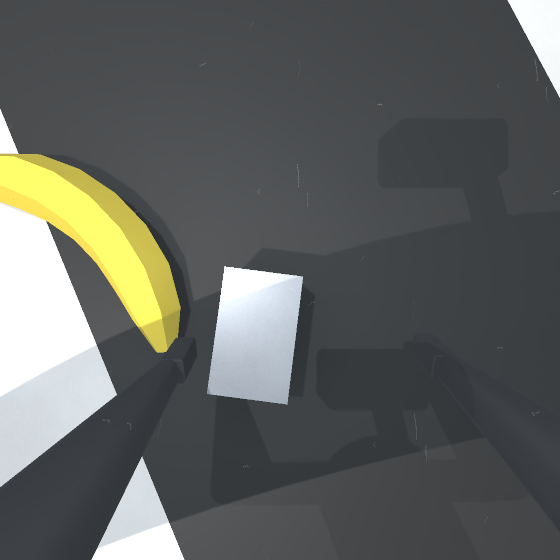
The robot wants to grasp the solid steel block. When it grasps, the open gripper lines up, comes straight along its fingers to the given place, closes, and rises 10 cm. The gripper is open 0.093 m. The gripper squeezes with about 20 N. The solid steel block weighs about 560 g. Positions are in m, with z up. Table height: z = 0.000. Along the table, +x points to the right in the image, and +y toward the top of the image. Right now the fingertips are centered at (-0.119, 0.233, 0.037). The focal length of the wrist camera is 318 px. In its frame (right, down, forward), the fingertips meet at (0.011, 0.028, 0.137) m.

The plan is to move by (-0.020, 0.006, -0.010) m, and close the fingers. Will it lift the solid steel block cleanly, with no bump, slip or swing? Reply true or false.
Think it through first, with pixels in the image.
Open fingertips: (158, 331) and (358, 328)
Their height above the table: 0.027 m
Way in: clear.
The fingers overlap it by 0.013 m from their tips.
Width at the pads: 0.035 m
Once gripped, the pads press on it about 10° from head-on.
Weight: about 560 g
Center of mass: (258, 330)
The pads can hold that.
Answer: true

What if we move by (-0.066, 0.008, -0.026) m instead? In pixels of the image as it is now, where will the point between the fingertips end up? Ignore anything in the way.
(172, 323)

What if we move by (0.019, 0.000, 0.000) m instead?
(347, 345)

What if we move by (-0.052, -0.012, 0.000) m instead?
(183, 373)

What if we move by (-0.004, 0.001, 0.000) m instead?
(294, 342)
